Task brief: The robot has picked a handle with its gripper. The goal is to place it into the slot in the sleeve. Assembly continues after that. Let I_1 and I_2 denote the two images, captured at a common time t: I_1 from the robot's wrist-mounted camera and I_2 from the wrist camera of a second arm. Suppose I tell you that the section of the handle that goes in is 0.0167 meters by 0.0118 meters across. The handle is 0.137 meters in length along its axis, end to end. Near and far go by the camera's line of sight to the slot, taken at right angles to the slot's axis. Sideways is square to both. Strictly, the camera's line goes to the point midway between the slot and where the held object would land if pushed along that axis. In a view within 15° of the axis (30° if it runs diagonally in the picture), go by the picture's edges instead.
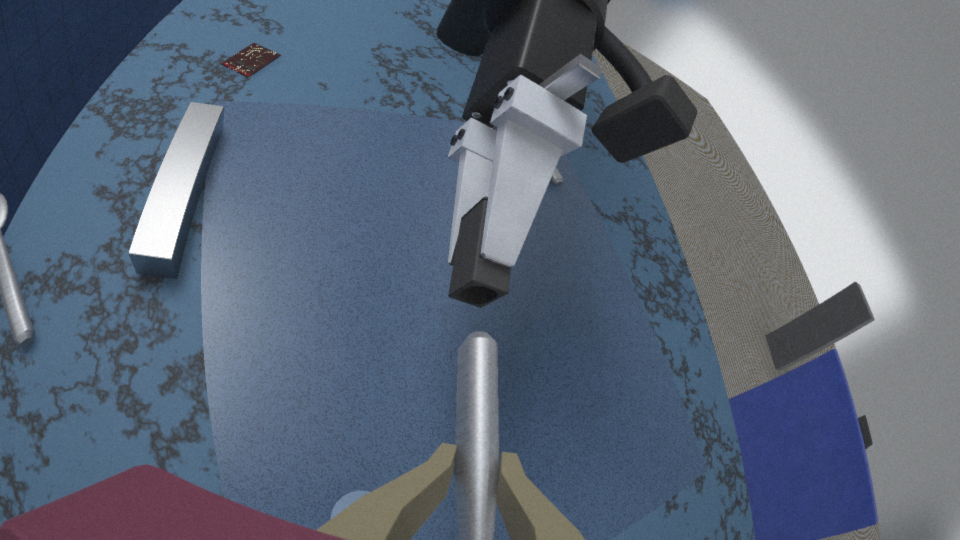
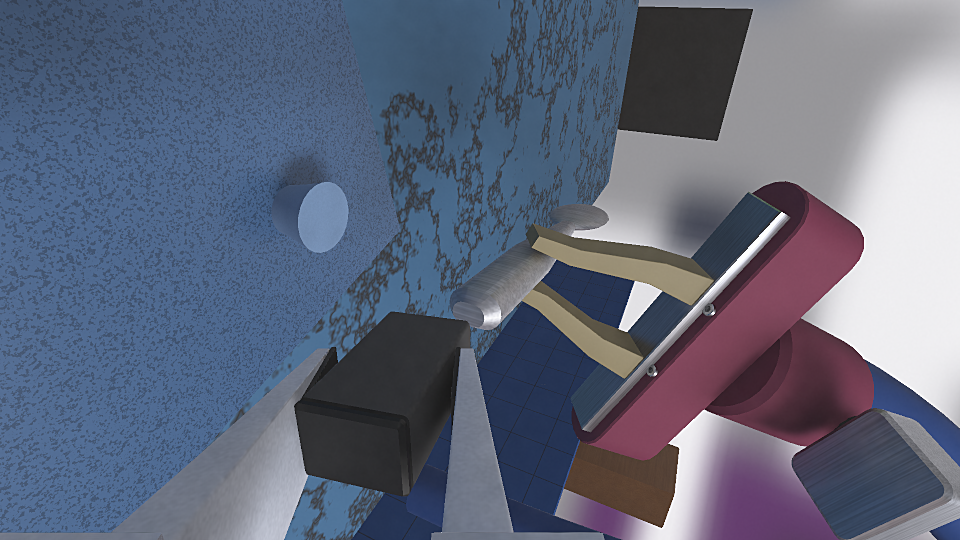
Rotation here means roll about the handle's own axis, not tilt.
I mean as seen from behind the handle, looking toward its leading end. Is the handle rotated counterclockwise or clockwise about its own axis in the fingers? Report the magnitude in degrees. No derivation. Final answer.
Clockwise, 24 degrees
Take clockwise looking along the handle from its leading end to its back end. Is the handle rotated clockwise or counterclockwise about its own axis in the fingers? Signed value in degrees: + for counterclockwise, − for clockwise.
+24
